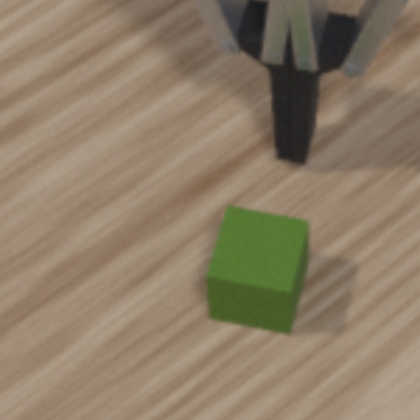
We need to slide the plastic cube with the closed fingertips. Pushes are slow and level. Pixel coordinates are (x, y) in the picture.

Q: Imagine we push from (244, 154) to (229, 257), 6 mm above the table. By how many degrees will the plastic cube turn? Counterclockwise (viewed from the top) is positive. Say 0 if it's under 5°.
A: 25
